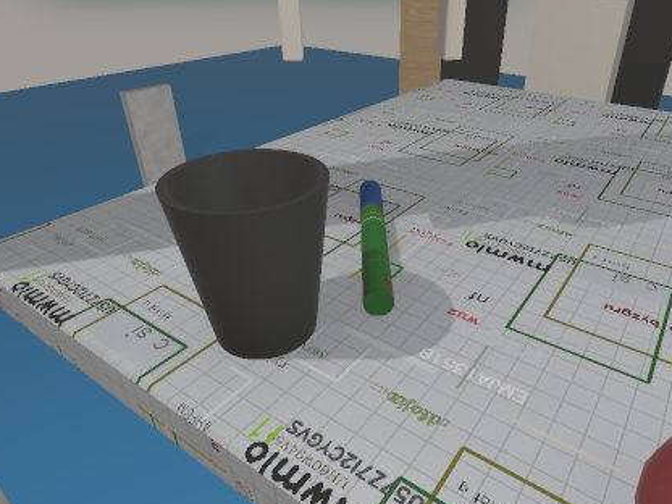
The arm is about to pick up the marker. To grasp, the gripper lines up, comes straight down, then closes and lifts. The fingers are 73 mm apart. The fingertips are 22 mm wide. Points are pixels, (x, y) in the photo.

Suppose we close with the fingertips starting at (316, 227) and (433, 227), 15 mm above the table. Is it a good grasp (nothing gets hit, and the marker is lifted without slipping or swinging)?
No.
